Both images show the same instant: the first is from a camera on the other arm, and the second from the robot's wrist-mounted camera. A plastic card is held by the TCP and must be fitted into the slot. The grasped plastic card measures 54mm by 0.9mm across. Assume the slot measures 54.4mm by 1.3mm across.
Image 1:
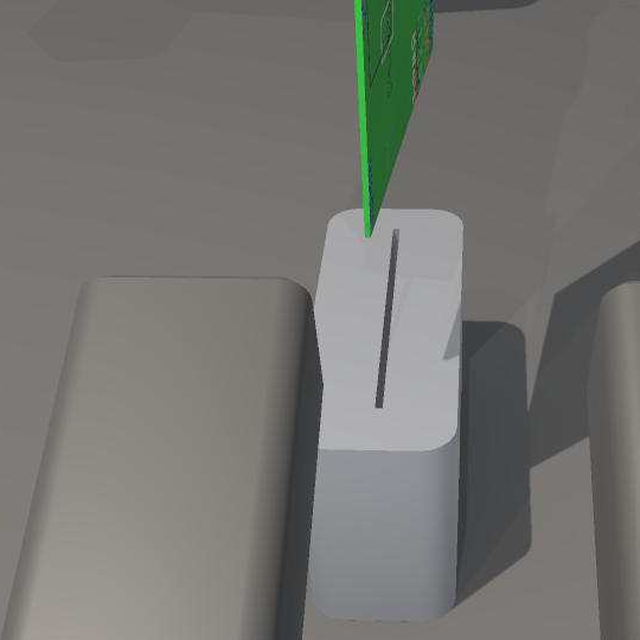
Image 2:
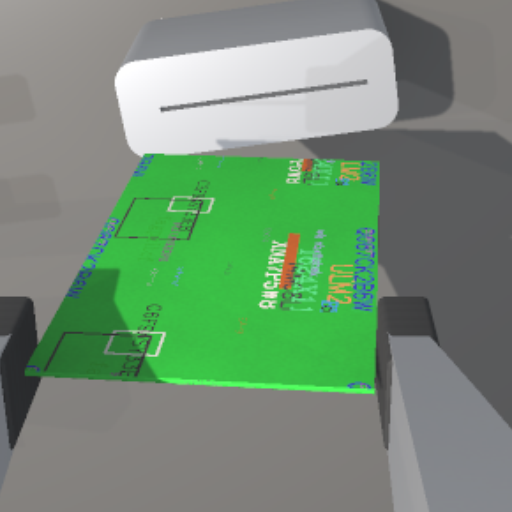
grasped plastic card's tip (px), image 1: (401, 135)
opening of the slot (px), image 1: (388, 310)
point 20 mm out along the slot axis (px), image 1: (384, 217)
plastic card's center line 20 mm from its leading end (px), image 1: (400, 23)
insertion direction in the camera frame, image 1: [0.01, 0.73, 0.68]
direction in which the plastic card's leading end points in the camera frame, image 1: [0.00, 0.66, 0.75]
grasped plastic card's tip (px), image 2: (261, 158)
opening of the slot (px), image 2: (263, 95)
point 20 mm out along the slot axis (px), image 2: (261, 121)
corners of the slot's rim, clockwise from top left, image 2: (163, 106), (363, 79), (363, 84), (164, 111)
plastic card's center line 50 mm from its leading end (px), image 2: (230, 266)
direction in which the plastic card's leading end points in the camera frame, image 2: [0.09, -0.41, 0.91]
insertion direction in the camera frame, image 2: [0.00, -0.39, 0.92]
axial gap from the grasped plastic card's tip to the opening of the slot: 35.7 mm
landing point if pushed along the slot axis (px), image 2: (264, 107)
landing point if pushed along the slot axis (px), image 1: (406, 311)
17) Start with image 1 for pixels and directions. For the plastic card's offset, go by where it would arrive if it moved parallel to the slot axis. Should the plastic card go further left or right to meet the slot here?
left
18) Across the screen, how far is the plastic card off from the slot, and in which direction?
3.3 mm to the right
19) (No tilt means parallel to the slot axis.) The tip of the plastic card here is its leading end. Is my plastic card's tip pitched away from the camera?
Yes.
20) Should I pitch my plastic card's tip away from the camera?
No.
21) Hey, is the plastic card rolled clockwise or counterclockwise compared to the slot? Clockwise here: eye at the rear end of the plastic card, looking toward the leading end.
clockwise
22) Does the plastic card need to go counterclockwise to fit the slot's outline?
Yes
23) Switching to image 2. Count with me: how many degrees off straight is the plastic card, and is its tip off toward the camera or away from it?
2 degrees, toward the camera.
